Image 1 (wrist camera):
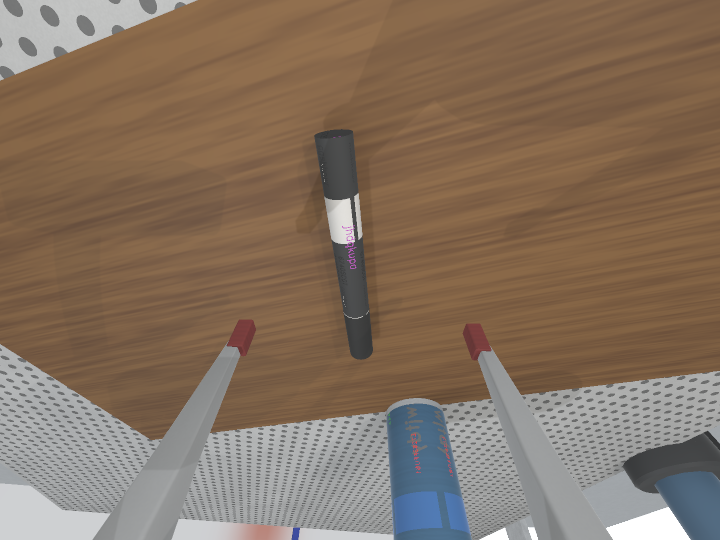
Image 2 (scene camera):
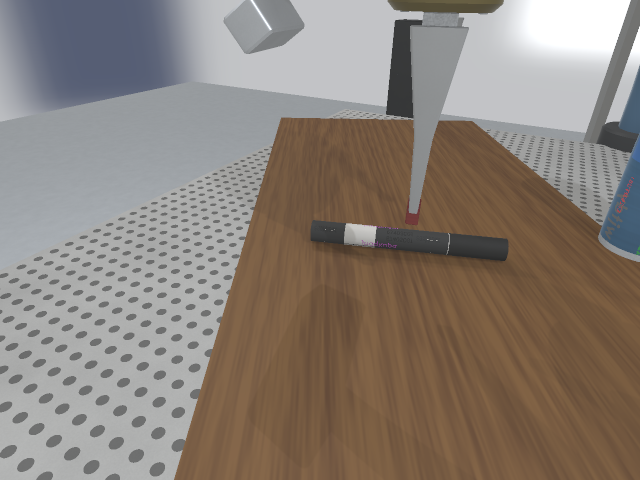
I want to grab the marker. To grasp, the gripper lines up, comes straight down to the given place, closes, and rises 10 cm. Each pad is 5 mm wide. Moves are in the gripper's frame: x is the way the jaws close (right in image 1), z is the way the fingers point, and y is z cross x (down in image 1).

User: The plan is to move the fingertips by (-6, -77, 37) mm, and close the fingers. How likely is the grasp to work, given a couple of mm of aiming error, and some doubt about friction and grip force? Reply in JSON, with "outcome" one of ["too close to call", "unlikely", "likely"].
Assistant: {"outcome": "too close to call"}

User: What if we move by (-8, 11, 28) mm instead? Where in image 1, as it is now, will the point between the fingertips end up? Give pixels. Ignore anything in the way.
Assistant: (345, 301)

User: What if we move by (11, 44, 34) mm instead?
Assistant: (376, 333)
